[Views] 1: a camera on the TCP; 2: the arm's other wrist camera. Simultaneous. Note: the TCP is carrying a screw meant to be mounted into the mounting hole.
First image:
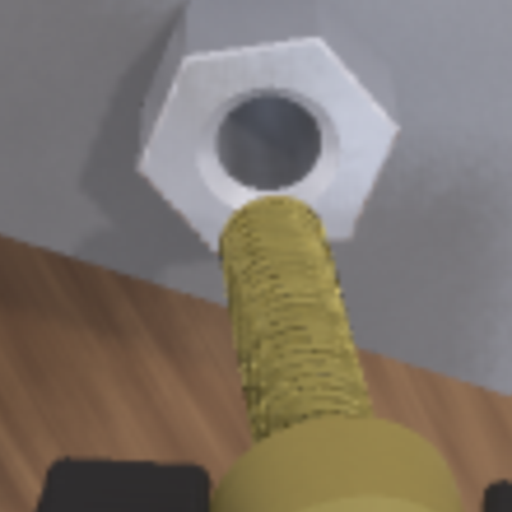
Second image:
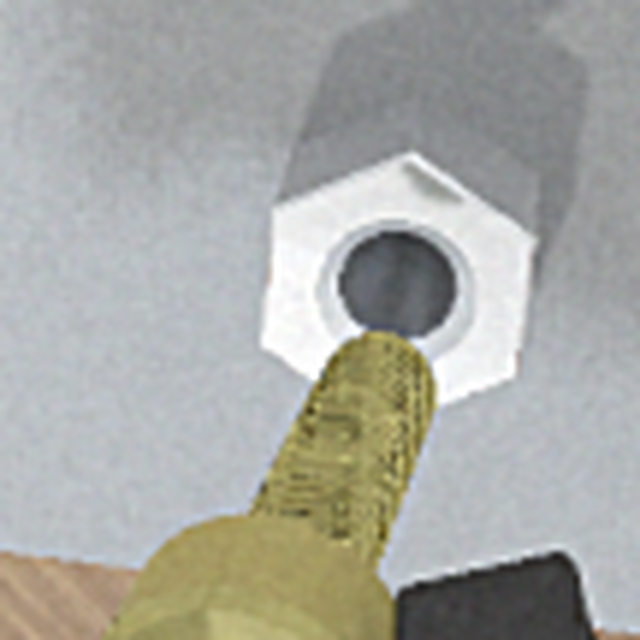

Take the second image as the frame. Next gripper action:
Swing the screw's rear end 6° right, pivoting on its tip. Then push it straight in.
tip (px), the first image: [272, 239]
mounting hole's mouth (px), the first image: [269, 152]
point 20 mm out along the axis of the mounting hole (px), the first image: [273, 283]
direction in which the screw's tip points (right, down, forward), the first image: [-0.19, -0.39, 0.90]
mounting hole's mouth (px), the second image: [396, 295]
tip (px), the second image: [380, 385]
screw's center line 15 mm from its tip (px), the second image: [331, 498]
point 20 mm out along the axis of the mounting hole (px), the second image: [372, 432]
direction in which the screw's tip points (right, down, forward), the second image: [0.20, -0.26, 0.94]
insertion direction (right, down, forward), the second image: [0.09, -0.29, 0.95]
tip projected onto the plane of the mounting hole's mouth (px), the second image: [396, 295]
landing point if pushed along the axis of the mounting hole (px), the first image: [269, 152]

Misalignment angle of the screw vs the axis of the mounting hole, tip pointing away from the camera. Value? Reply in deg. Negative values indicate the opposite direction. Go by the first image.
-3
